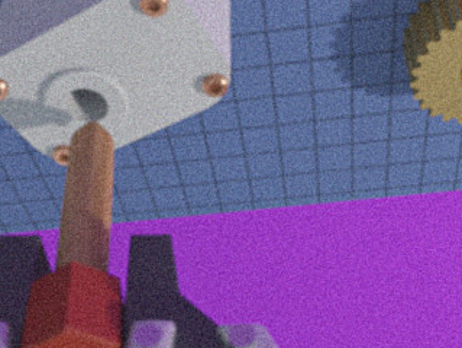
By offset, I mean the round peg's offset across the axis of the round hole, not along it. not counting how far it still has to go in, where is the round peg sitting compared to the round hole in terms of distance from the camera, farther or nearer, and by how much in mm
farther, 2 mm

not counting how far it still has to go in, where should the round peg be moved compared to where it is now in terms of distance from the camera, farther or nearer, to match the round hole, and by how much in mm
nearer, 2 mm

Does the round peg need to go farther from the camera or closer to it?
Closer to the camera, by 2 mm.

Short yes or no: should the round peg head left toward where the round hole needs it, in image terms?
Yes

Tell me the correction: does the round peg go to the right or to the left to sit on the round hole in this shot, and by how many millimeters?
To the left, 2 millimeters

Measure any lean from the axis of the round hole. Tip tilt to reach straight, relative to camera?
15° toward the camera.

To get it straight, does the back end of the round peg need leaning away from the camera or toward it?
Away from the camera
